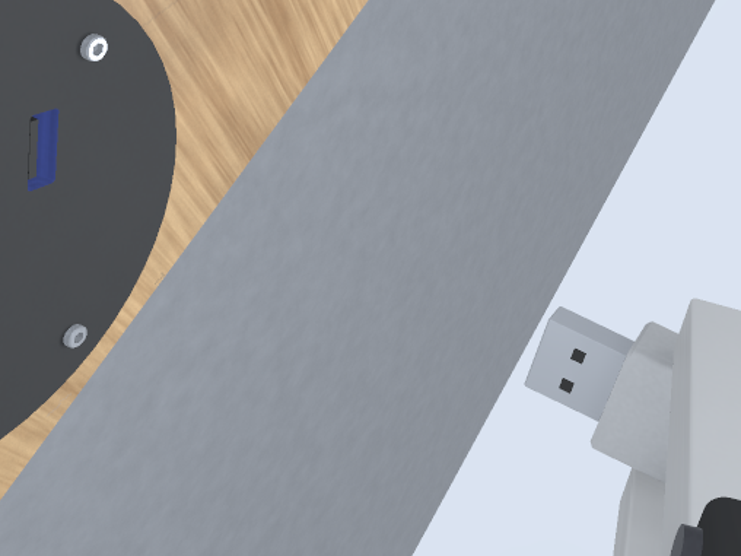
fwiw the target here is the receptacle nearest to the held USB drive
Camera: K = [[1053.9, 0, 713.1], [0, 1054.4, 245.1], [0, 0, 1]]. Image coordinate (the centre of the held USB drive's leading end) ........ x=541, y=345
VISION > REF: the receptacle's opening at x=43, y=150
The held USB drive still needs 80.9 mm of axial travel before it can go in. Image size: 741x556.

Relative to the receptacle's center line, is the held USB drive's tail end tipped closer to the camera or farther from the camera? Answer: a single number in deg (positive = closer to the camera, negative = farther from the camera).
-4
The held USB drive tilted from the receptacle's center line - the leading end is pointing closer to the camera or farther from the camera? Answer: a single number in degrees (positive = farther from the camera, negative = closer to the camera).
-4
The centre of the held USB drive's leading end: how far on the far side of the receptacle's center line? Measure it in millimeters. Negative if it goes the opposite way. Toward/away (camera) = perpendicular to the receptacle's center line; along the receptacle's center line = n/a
-1.1
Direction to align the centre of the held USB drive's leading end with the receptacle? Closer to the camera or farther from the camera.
Farther
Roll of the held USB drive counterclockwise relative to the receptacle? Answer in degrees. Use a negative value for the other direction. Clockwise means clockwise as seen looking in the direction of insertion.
0
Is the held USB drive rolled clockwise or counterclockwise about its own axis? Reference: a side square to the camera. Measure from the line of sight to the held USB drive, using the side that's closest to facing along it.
Counterclockwise
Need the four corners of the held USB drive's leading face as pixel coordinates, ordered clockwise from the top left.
x=560, y=304, x=534, y=370, x=522, y=386, x=548, y=318
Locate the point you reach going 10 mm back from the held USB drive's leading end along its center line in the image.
x=605, y=376
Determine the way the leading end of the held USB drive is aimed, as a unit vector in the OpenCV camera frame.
[-0.90, -0.43, 0.04]
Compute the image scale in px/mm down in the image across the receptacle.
6.9
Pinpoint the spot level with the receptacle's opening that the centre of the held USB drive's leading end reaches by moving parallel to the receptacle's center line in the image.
x=50, y=127
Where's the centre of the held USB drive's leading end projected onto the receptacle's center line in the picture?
x=532, y=368
